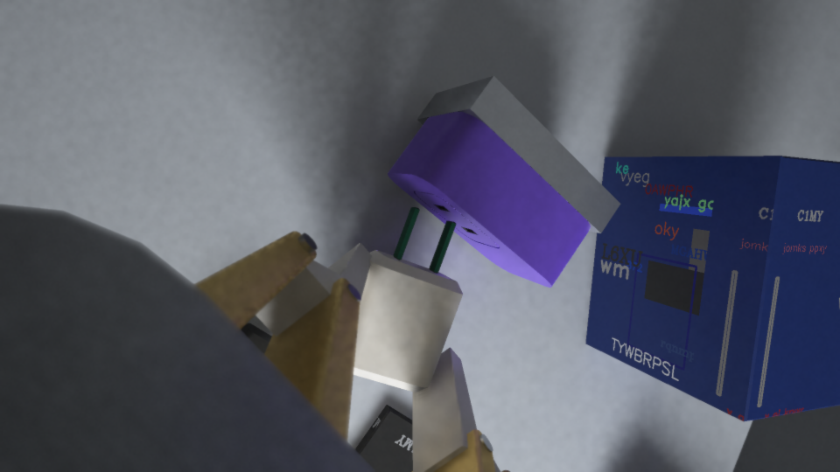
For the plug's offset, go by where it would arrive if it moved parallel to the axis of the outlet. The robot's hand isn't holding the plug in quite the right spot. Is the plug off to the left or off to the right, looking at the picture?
It's off to the left.

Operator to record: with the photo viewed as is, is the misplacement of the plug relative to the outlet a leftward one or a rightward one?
Leftward

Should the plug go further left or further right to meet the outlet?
right

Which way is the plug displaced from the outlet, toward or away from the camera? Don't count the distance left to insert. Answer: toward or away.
toward

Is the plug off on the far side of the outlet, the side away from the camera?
No

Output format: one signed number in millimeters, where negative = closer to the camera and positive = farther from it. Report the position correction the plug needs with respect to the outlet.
3.5

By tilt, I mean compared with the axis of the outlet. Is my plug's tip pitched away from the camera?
No.

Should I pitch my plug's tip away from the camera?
Yes.

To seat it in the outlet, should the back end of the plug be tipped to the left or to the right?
left
